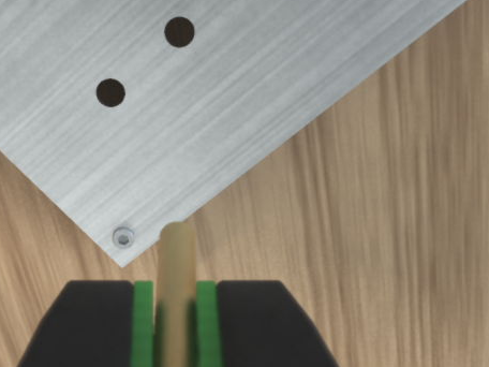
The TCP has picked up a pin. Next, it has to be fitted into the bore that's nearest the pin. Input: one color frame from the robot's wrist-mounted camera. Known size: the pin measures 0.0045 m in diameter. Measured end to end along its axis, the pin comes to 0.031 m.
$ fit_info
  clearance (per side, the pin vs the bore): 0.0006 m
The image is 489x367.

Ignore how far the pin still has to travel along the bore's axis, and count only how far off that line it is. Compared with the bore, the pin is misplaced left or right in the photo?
Left
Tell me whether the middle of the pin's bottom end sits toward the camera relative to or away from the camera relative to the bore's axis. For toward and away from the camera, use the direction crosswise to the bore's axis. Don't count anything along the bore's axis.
Away
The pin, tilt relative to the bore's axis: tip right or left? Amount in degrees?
Right, 1.4°
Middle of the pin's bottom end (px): (177, 237)
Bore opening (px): (179, 32)
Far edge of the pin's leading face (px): (178, 253)
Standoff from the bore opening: 74.5 mm
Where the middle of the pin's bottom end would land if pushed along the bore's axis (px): (172, 48)
